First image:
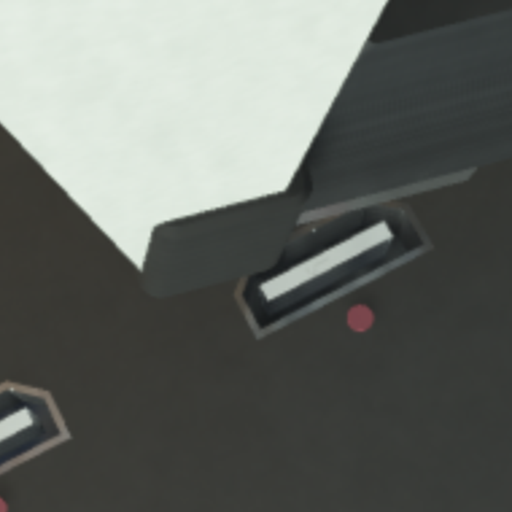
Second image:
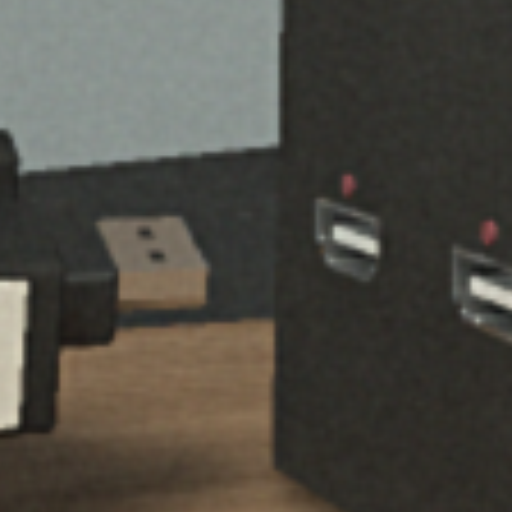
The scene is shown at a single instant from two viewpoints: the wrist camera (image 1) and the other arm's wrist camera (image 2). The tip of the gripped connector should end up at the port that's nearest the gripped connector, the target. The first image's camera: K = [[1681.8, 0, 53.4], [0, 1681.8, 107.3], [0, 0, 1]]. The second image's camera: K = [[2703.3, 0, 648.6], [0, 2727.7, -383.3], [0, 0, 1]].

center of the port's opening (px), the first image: (326, 259)
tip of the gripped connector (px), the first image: (363, 176)
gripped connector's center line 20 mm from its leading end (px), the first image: (419, 80)
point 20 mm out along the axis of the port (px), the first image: (335, 203)
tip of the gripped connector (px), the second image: (193, 264)
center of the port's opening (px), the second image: (348, 241)
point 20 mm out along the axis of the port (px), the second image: (151, 255)
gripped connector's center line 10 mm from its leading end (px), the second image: (89, 269)
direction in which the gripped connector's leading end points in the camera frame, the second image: [0.93, 0.04, 0.36]
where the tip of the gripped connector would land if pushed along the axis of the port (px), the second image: (334, 254)
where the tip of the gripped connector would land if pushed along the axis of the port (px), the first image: (354, 219)
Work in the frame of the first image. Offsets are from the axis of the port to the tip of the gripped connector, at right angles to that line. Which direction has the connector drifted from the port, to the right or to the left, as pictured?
It has drifted to the right.
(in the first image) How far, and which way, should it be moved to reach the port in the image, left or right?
2 mm left
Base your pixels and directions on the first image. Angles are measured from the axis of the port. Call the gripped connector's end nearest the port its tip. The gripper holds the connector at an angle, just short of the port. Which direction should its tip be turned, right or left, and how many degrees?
Right, 7 degrees
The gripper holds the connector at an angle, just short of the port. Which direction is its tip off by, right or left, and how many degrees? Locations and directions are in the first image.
Left, 7 degrees
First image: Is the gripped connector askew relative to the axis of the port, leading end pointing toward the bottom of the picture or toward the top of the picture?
down
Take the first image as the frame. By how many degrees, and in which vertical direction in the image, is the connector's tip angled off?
3° down
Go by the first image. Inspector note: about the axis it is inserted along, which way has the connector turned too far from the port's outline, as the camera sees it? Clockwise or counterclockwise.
clockwise
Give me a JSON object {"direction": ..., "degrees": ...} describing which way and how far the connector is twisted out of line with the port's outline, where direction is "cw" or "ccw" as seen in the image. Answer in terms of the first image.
{"direction": "cw", "degrees": 11}
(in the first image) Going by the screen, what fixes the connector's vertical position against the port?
Bring it lower
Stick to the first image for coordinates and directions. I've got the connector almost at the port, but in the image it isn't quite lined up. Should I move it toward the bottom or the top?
bottom
